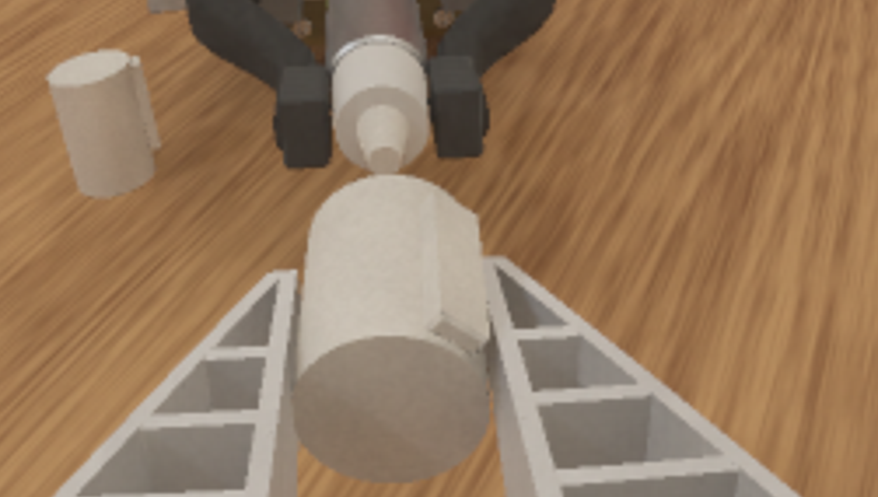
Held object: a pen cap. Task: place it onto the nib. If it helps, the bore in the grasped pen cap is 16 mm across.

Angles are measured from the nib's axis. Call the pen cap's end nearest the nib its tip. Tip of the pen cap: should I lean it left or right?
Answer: Left.
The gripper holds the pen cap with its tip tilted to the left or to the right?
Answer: The tip is tilted to the right.
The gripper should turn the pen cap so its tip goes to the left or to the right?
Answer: So the tip goes to the left.
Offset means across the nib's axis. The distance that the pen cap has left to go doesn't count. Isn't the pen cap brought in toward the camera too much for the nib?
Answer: Yes
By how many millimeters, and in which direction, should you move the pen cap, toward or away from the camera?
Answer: 1.7 mm away from the camera
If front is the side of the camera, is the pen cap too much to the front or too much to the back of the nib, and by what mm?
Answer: Too much to the front, 1.7 mm.
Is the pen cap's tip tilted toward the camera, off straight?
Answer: Yes.
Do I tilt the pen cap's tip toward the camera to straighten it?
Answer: No.
